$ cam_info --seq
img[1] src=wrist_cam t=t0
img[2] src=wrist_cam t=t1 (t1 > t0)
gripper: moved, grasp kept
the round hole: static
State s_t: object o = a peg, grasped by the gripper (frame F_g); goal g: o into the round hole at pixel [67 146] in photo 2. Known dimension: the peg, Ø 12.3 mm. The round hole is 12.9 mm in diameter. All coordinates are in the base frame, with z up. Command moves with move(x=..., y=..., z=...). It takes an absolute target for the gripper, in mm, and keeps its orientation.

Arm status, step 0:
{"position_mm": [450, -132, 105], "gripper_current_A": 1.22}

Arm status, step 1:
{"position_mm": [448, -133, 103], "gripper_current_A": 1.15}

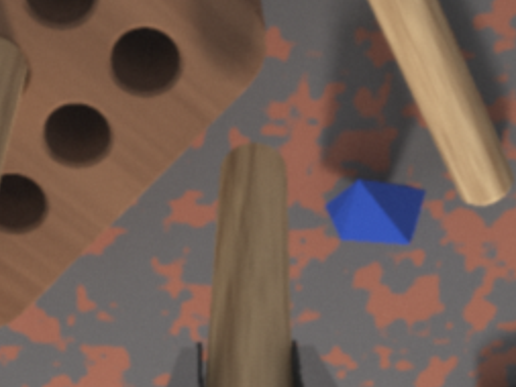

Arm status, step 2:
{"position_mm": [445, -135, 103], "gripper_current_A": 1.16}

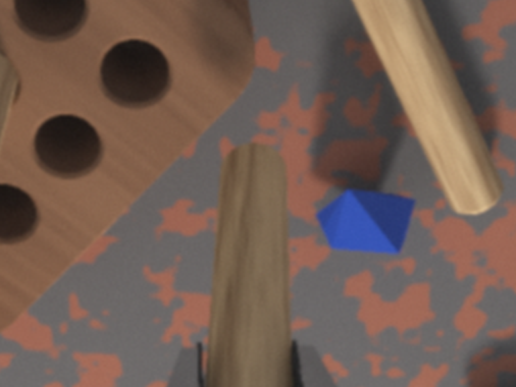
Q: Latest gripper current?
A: 1.16 A

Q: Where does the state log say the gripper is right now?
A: [445, -135, 103]

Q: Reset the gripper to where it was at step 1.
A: move(x=448, y=-133, z=103)

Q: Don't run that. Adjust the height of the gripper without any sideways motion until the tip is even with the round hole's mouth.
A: move(x=445, y=-135, z=94)

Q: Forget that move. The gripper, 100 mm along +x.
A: move(x=545, y=-135, z=103)
